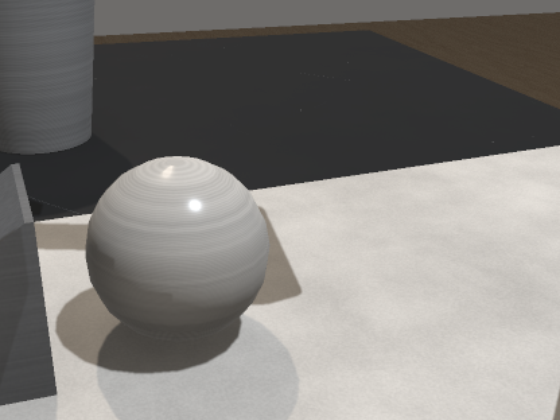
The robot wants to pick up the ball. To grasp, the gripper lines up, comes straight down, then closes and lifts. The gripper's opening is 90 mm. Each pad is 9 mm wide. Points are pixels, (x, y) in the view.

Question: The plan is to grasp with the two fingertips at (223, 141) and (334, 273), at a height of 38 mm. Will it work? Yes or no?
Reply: No
